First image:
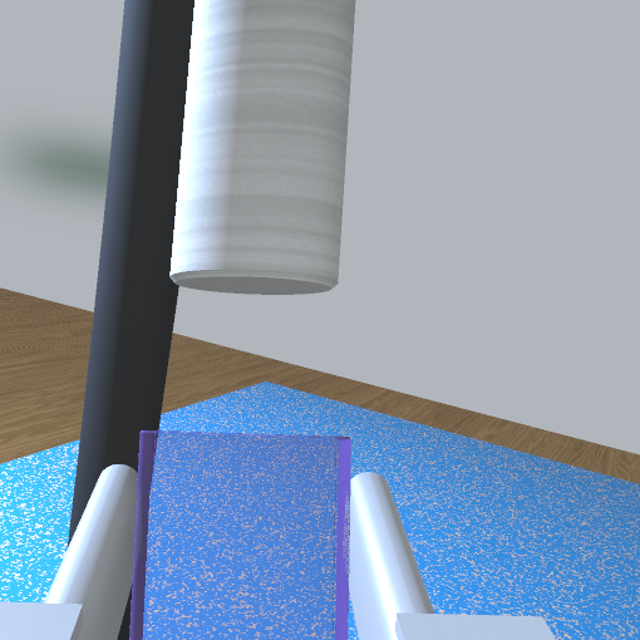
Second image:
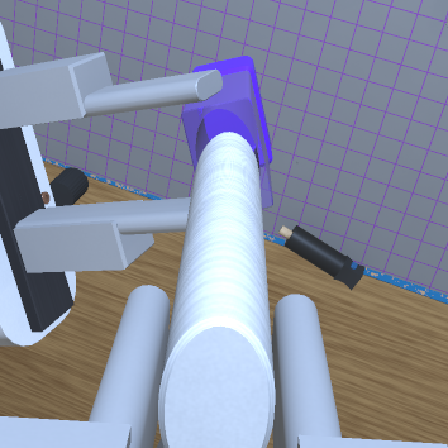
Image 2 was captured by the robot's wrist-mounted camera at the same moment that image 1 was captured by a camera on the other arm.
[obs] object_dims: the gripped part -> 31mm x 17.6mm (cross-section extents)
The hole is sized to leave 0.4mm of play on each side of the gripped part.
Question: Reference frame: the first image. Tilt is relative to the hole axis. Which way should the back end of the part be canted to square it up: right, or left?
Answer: It should be canted left.

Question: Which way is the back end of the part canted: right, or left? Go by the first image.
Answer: It's canted right.
